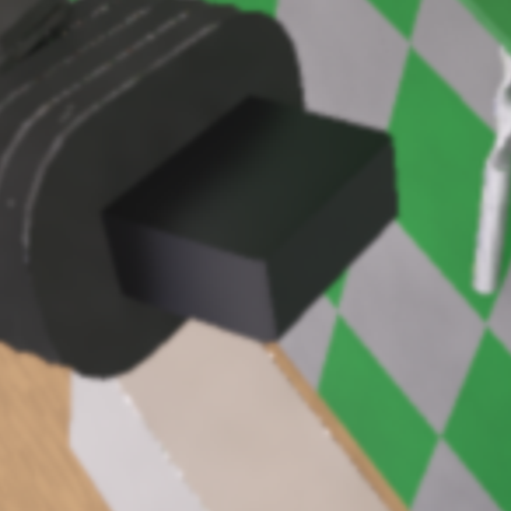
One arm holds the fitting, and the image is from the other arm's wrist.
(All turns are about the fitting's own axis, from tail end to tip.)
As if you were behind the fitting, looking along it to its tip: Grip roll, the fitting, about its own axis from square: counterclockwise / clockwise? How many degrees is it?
Counterclockwise, 8°
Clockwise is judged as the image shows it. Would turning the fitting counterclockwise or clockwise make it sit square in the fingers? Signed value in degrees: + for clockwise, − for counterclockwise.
-8
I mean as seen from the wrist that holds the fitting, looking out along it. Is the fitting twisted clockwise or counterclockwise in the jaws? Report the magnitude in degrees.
Counterclockwise, 8°
